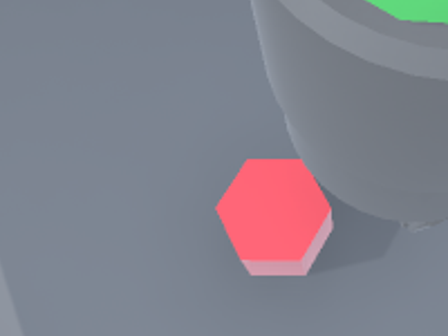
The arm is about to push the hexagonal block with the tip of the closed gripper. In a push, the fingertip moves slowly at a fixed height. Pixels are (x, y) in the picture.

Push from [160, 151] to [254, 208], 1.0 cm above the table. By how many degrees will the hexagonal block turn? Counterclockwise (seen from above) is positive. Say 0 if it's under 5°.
0
